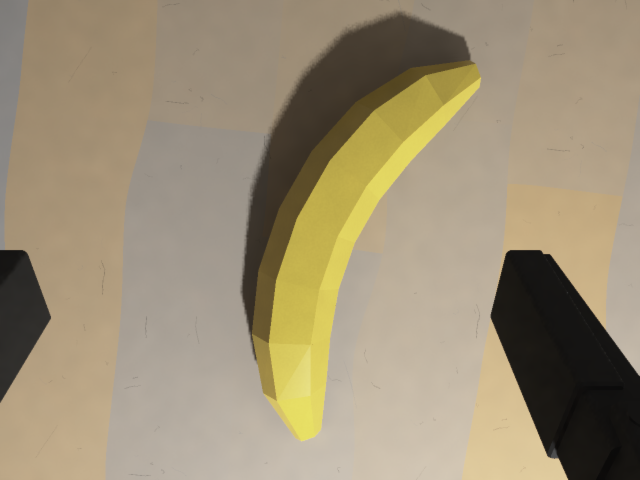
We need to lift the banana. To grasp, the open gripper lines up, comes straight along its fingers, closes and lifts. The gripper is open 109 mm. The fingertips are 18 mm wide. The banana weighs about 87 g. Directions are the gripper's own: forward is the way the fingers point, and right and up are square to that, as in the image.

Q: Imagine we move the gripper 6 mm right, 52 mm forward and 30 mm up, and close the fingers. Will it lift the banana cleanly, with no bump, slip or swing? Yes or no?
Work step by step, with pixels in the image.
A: Open fingertips: (108, 89) and (485, 90)
Their height above the table: 67 mm
Way in: clear.
Between the pads: nothing. They close 69 mm to the side of it.
Answer: No
